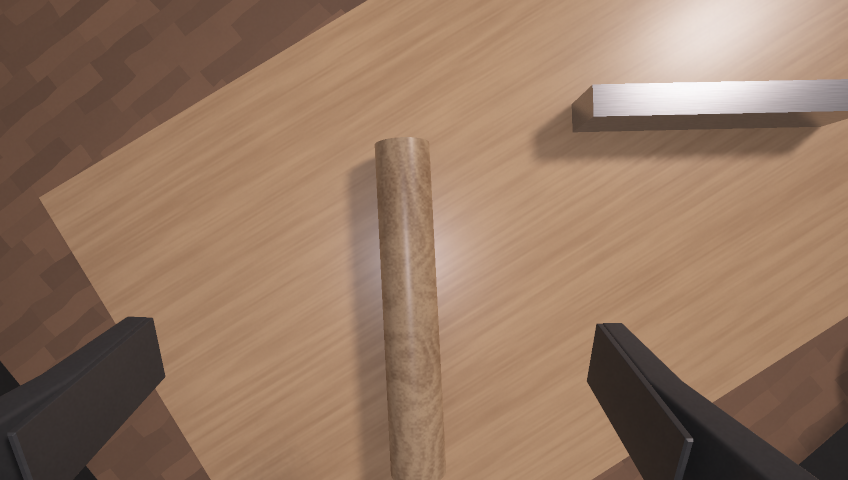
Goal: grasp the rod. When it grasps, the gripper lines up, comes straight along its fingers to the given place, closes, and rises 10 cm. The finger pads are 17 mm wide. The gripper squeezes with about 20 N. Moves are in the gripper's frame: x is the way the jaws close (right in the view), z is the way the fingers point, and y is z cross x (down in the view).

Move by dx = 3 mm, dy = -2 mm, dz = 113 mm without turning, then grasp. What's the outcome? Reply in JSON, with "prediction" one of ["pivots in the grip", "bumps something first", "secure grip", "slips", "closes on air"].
{"prediction": "closes on air"}

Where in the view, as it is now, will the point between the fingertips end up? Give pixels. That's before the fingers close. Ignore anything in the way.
[404, 219]
